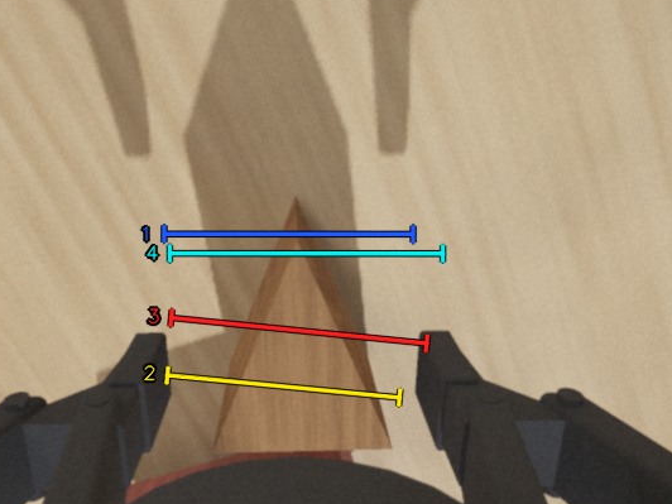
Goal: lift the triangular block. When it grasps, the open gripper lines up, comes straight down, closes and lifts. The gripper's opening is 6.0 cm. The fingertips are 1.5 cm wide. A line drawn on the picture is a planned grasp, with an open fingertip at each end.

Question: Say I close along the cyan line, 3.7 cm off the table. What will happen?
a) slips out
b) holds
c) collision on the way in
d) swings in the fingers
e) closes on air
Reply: b
